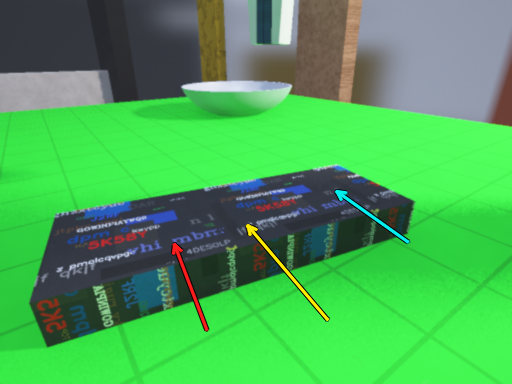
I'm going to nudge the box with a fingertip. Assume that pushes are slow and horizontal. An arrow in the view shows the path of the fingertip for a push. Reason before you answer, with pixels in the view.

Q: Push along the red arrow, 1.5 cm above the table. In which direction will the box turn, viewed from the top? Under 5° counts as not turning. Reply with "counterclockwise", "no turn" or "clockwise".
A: Center of mass: [242, 224]
Path: [206, 329] to [174, 244]
Looking along the push, its line passes 3.9 cm left of the center of mass.
Pushing on the left turns it clockwise.
Answer: clockwise
